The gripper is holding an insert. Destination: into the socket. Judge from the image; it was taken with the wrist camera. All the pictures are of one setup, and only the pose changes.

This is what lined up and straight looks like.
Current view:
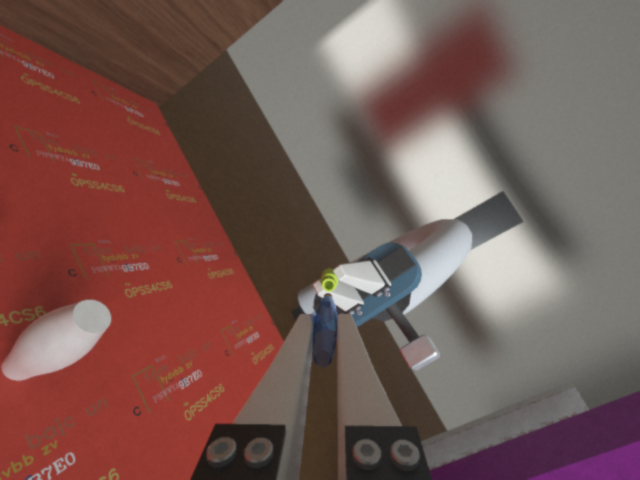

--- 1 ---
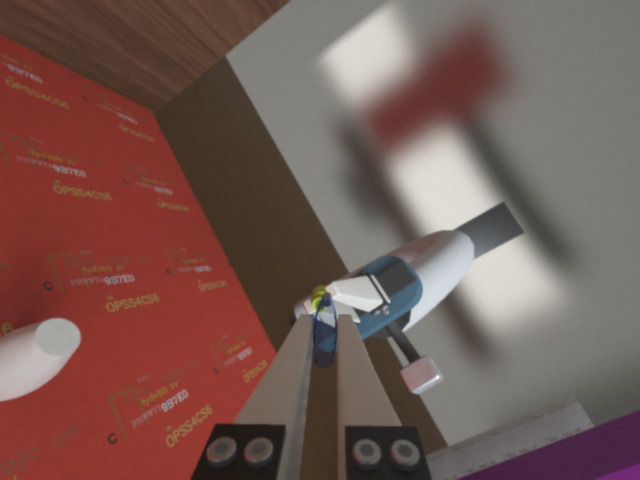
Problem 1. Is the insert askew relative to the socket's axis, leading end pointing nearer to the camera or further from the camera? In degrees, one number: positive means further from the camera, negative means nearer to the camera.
-2

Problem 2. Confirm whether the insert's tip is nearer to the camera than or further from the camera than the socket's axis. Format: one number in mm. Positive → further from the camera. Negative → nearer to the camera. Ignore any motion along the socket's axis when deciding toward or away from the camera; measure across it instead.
-6.5

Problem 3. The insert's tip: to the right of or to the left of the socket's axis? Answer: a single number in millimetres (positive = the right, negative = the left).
3.7
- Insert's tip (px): (327, 296)
